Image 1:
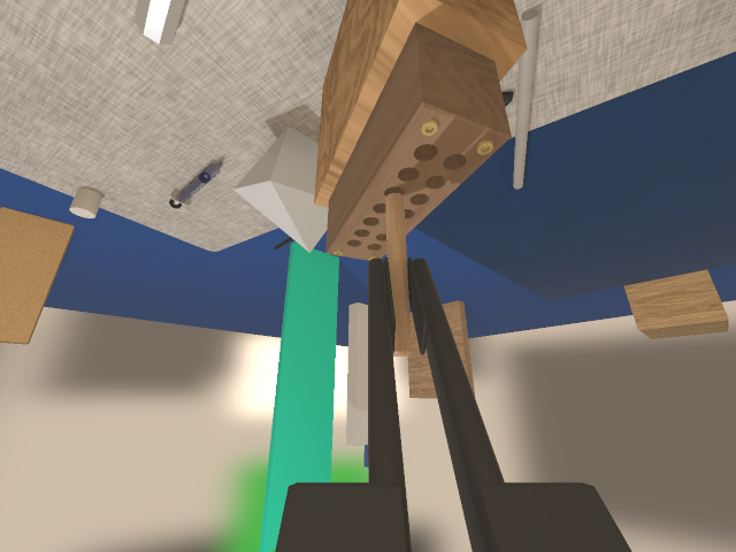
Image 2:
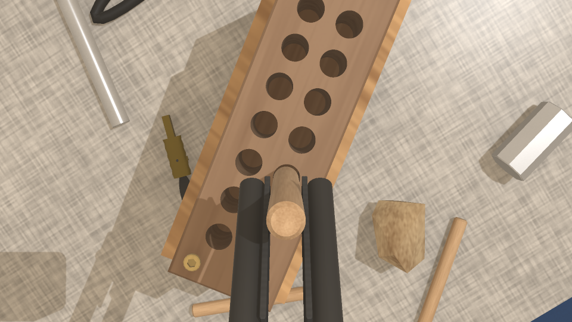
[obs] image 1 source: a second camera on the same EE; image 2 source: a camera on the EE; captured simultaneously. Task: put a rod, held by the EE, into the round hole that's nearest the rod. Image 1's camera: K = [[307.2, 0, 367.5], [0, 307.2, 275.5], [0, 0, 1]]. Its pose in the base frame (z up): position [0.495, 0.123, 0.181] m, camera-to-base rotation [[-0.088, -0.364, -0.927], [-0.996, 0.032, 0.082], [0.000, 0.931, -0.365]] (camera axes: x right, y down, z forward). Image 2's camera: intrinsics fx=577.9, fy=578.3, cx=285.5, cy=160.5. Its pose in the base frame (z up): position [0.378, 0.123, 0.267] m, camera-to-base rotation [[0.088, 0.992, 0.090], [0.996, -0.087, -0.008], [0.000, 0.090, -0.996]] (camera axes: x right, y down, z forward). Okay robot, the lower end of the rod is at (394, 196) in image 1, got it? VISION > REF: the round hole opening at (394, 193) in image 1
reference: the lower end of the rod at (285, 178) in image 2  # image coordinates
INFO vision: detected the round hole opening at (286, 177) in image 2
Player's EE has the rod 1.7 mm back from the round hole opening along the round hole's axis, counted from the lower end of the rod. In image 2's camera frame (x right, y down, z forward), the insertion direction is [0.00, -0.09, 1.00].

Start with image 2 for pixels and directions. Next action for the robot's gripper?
It's lined up and straight, so guide it straight in.
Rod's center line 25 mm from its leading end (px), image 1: (396, 256)
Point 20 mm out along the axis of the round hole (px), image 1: (395, 239)
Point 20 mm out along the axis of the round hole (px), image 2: (286, 187)
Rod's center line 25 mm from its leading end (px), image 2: (285, 192)
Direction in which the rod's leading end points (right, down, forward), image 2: [0.00, -0.09, 1.00]
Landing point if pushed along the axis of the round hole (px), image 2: (285, 177)
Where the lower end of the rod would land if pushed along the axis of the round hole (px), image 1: (394, 192)
